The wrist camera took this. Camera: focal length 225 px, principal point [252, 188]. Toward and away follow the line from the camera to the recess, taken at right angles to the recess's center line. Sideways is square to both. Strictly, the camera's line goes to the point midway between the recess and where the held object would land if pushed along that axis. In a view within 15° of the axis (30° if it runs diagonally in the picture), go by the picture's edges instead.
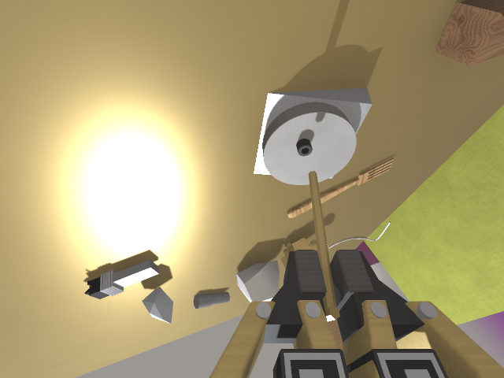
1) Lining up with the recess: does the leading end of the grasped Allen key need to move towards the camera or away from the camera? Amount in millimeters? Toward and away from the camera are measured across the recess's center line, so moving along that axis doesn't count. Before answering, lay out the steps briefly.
Tip at [312, 173], recess at [305, 151]
Gap along the axis ≈ 14.2 mm
Pushed straight in, it lands at [307, 157]
Its miss has a component of 6.6 px away from the camera
Scale that way ≈ 1.24 px/mm
Offset = 6.6 / 1.24 = 5.3 mm
Answer: towards, 5.3 mm

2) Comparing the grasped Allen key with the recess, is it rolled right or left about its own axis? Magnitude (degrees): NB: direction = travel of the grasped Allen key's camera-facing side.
Can't tell exactly from this view: probably between 3 deg right and 43 deg right. I'd look again from closer, or from another side.
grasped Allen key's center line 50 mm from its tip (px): [323, 257]
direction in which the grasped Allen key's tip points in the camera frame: [0.08, -0.76, 0.64]
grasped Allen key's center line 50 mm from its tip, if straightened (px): [337, 255]
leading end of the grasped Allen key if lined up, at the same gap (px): [310, 167]
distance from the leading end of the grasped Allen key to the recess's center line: 5.3 mm
